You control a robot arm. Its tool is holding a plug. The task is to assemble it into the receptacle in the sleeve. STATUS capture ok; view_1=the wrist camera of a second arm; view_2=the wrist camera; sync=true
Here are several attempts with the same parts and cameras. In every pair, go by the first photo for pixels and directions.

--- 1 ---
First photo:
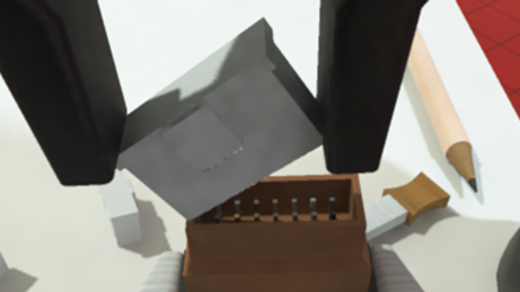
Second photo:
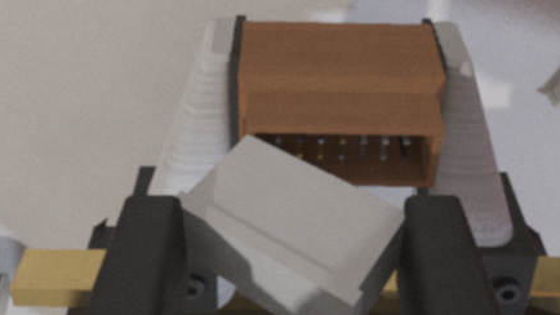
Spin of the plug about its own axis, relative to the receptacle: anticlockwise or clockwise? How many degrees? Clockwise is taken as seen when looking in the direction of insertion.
anticlockwise, 1 deg

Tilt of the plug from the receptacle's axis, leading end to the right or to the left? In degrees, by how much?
right, 34 deg

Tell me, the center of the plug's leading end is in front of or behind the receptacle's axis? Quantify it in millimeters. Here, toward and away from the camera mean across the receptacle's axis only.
behind, 0.4 mm

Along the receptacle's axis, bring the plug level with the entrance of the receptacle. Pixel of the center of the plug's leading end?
(256, 199)

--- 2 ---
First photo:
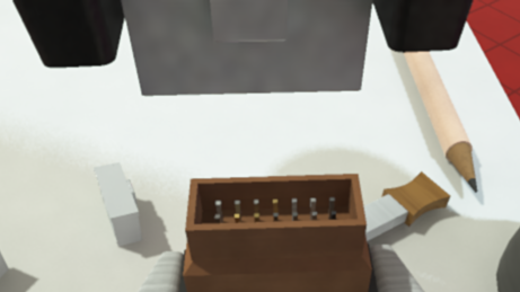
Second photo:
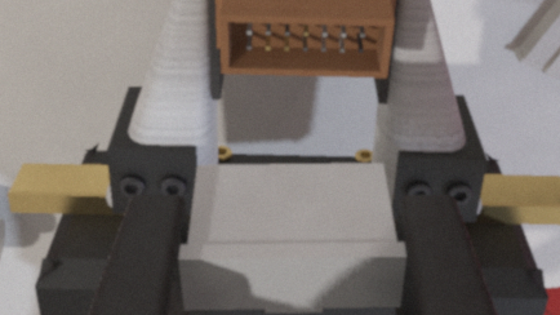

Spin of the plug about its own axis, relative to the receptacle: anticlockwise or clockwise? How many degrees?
anticlockwise, 1 deg

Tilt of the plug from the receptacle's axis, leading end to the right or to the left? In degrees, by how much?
left, 1 deg

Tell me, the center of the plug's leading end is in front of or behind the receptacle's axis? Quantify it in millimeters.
in front, 4.6 mm

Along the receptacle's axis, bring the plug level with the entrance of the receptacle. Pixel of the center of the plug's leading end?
(261, 222)

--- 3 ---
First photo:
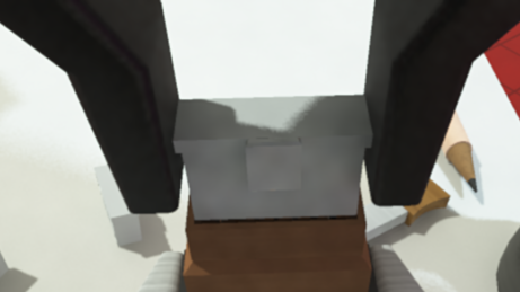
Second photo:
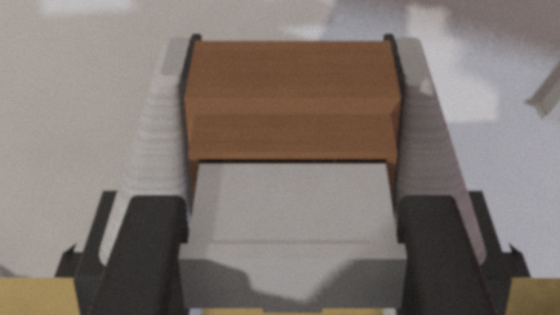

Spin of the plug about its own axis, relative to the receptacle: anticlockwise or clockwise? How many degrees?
0 deg

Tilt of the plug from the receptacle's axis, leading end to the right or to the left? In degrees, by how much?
0 deg

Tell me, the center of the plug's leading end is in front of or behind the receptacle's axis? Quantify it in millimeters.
0.0 mm

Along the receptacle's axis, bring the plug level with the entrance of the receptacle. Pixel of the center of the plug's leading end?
(275, 200)

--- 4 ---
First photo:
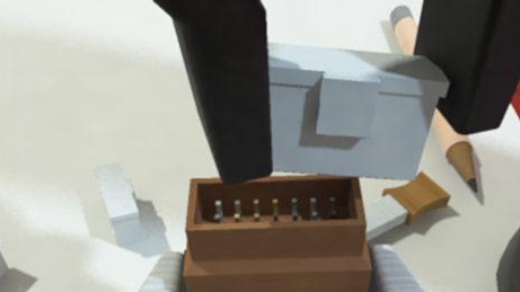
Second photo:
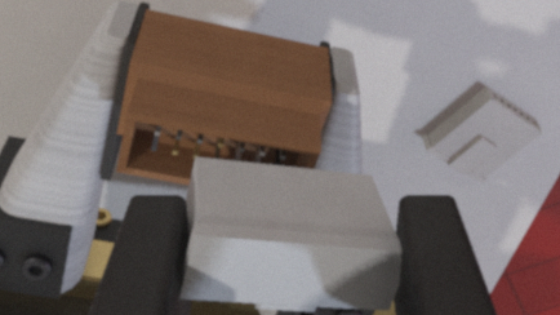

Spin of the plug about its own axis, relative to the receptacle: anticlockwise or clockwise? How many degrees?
0 deg

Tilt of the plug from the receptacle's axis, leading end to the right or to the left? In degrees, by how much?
left, 6 deg

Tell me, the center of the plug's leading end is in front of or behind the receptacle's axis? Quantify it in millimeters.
behind, 2.7 mm

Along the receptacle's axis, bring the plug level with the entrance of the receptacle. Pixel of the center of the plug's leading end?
(327, 189)
